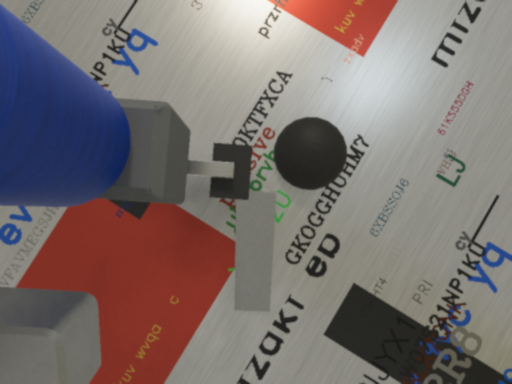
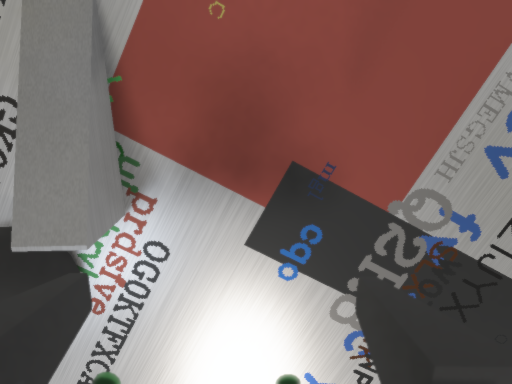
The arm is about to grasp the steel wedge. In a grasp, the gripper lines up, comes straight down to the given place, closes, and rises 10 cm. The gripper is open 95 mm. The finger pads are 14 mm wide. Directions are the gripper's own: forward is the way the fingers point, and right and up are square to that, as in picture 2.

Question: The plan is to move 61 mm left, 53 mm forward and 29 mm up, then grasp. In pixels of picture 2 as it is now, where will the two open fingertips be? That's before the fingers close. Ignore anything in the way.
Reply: (8, 175) and (206, 177)

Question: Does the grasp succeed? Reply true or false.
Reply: true

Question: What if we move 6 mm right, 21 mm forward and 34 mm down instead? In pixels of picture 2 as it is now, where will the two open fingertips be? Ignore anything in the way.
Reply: (136, 332) and (349, 334)

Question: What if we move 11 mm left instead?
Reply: (58, 290) and (324, 293)
